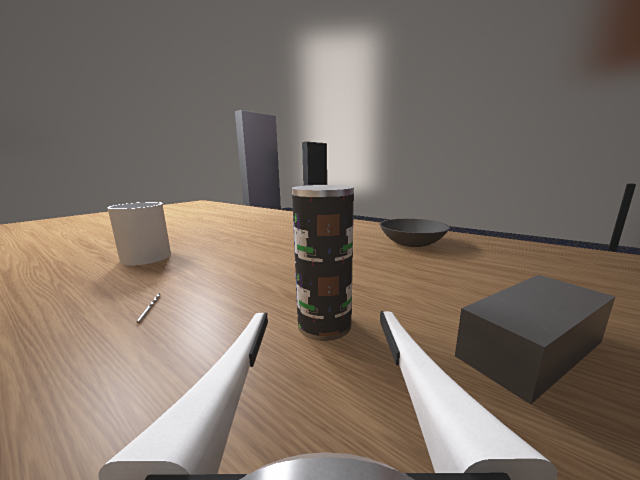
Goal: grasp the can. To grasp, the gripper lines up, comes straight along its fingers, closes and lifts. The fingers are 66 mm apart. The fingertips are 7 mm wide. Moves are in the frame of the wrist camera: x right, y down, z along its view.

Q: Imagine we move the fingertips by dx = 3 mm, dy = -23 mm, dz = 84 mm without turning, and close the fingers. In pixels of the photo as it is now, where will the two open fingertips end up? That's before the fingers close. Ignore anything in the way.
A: (288, 264) and (362, 263)

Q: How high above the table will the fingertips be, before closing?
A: 67 mm

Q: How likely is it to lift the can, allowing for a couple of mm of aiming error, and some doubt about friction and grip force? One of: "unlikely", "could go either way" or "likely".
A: could go either way

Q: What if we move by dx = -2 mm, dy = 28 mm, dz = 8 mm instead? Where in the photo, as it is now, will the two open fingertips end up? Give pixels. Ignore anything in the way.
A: (267, 358) and (374, 357)

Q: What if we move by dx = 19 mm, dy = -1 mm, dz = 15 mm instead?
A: (301, 309) and (403, 308)
